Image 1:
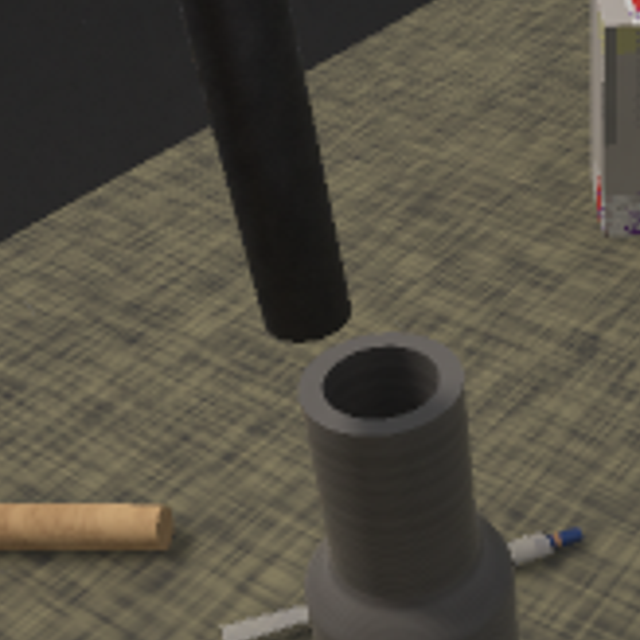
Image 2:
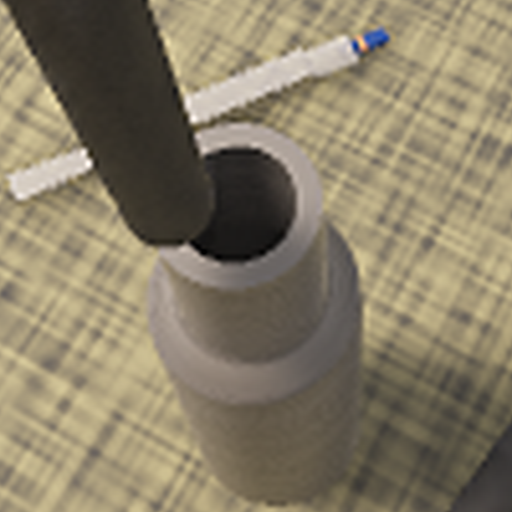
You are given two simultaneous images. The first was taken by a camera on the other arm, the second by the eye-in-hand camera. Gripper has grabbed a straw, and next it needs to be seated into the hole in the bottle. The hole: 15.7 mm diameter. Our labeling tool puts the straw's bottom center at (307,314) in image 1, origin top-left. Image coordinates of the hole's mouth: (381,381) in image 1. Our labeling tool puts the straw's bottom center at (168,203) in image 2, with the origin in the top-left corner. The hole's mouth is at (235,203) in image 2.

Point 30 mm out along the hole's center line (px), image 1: (352,182)
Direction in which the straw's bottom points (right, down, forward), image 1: [0.04, 0.73, 0.69]
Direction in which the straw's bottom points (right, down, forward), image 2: [0.00, 0.47, 0.88]
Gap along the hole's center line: 14.8 mm
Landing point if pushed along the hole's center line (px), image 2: (181,245)
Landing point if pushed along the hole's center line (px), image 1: (325,406)

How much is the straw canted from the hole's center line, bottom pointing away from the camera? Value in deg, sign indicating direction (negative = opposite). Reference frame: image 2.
3

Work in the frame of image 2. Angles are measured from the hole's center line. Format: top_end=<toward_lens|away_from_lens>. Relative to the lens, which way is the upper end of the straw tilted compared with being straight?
top_end=toward_lens

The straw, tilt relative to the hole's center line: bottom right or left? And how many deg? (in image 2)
Right, 2°

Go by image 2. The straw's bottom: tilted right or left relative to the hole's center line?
Right

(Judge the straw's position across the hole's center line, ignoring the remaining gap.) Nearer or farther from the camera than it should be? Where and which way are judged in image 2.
nearer

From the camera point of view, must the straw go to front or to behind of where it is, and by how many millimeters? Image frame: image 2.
To behind, 3.4 mm

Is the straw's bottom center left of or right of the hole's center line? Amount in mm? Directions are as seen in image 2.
Left, 7.8 mm

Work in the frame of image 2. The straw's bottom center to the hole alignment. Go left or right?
Right

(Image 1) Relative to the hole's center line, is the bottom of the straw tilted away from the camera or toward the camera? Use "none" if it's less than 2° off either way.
Away

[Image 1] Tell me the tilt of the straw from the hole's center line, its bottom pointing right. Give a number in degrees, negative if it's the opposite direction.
2
